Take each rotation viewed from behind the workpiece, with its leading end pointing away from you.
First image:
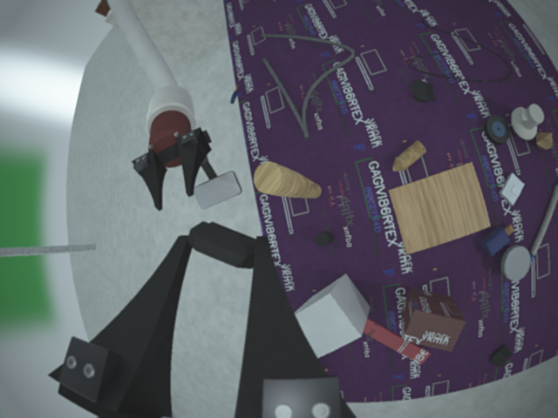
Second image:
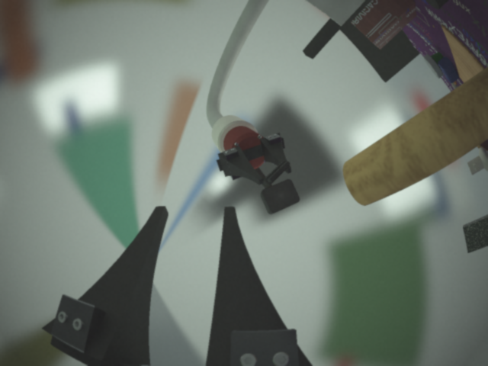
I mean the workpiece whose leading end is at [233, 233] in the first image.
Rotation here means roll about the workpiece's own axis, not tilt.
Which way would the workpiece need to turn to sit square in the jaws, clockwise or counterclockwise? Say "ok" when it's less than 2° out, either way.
Counterclockwise

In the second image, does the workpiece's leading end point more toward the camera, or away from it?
Toward

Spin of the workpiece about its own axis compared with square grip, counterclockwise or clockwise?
Clockwise
